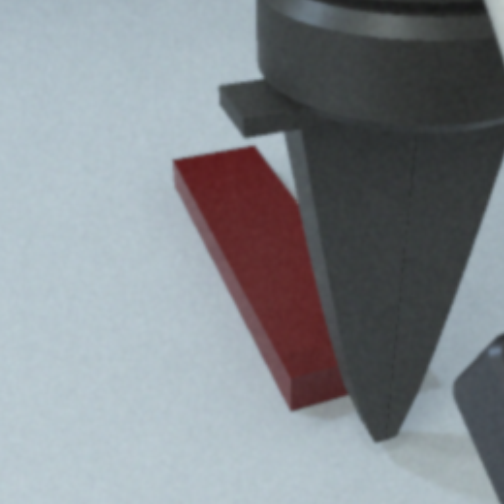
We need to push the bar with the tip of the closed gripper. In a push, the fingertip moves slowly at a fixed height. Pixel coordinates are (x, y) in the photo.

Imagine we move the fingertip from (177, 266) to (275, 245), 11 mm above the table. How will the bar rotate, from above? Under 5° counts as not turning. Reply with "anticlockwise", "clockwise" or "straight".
straight

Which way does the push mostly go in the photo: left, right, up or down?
right
